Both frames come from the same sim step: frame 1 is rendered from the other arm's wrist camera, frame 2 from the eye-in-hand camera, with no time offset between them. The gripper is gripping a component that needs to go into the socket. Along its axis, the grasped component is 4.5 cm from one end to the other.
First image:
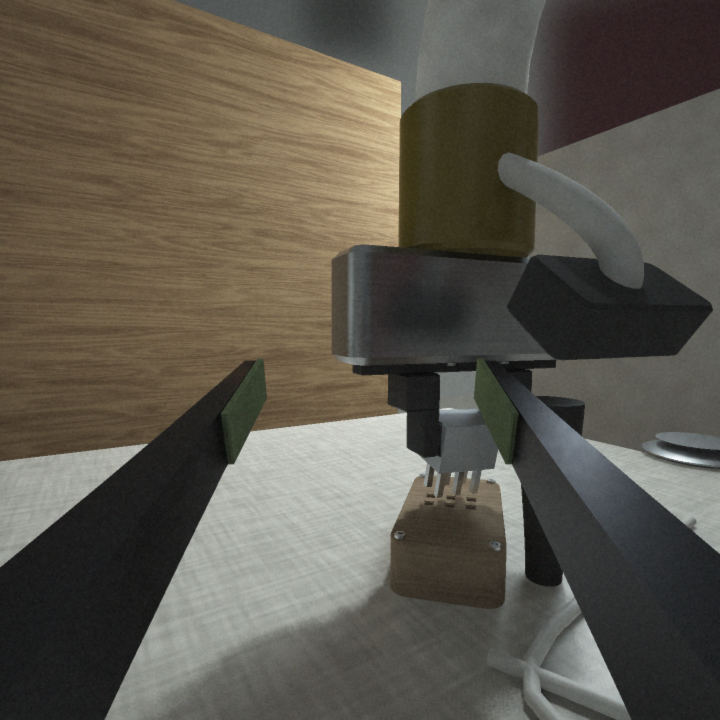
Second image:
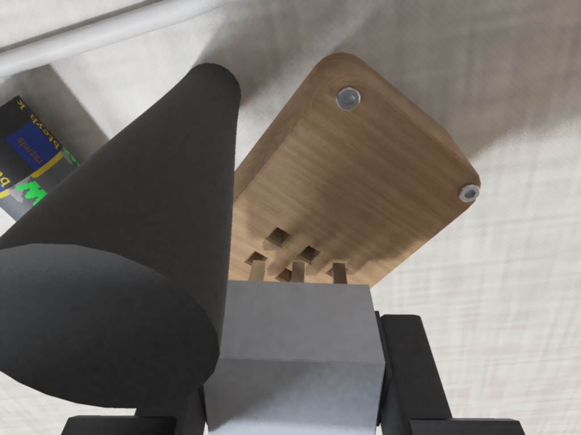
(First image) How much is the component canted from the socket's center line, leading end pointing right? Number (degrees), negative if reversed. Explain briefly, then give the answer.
Leading end at [450, 488]
30 mm back along its center line: [458, 441]
If it were straight, that would be at [451, 438]
The difference has a component of 7.3 px right
At about 1.76 px/mm, that's 7.3 / 1.76 = 4.1 mm
Its rear end leans asin(4.1 / 30) = 8° that way, so its leading end points left
Answer: -8

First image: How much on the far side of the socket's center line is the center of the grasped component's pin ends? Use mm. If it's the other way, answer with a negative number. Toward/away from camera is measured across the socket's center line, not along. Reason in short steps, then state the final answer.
The first image: leading end at [450, 488], socket at [450, 501]
The second image: leading end at [298, 283], socket at [298, 266]
Let g be the gap along the axis, d the offset away from the first image's camera, and s the offset to the right in the first image
s ≈ 0.0 mm
In the first image it looks 7.1 mm out along the axis: 0.93 g + 0.36 d = 7.1
In the second image it looks -0.1 mm across the axis (right is positive): -0.56 d - 0.83 s = -0.1
Solving: g = 7.6 mm, d = 0.2 mm
Answer: 0.2

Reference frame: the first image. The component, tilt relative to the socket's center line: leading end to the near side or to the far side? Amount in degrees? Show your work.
If it were straight, the component would be seen about 70° from end-on
It's seen about 63° from end-on
Its rear end leans 70 - 63 = 7° to the near side, so its leading end points to the far side
Answer: 7° to the far side

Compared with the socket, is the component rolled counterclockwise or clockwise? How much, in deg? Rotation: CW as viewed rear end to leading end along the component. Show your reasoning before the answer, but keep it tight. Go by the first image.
Across its leading end, its midline runs from [430, 490] to [469, 486]
Matched to the socket, that would run from [427, 483] to [474, 494]
So it's rolled about 37° counterclockwise
Answer: 37° counterclockwise
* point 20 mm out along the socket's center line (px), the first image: [450, 468]
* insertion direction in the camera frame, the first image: [-0.01, 1.00, 0.08]
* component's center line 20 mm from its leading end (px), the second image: [295, 326]
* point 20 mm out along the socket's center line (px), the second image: [299, 314]
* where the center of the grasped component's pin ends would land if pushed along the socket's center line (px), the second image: [298, 266]
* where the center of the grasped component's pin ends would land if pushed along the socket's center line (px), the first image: [450, 501]

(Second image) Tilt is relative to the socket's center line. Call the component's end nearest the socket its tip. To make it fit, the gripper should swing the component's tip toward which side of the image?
Left

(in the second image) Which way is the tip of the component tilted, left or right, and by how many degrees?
Right, 2 degrees
